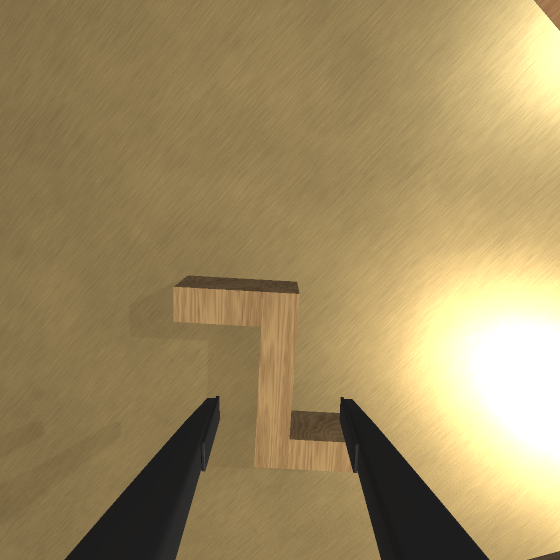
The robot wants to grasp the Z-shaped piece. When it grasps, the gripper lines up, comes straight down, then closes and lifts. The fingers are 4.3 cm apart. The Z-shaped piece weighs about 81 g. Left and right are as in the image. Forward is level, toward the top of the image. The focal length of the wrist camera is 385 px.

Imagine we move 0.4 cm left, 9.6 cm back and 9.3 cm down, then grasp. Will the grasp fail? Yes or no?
Yes
